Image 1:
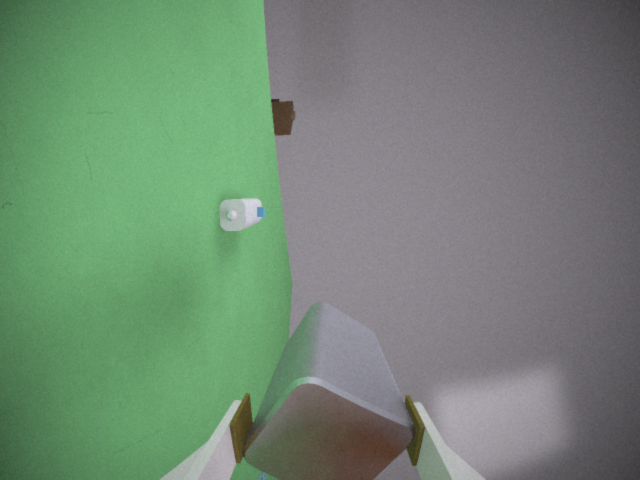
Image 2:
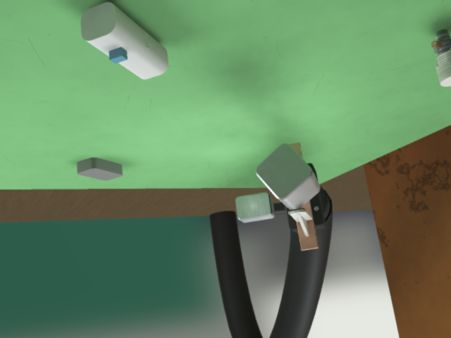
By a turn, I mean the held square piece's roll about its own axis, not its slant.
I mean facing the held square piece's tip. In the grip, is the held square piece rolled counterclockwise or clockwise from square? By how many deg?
31° counterclockwise
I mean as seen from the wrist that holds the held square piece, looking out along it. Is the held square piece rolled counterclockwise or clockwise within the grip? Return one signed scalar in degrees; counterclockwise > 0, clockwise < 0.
-31
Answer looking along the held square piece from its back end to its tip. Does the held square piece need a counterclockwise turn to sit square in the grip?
yes
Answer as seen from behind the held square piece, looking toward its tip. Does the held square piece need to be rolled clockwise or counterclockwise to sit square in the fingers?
counterclockwise
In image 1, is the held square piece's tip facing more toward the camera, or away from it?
away
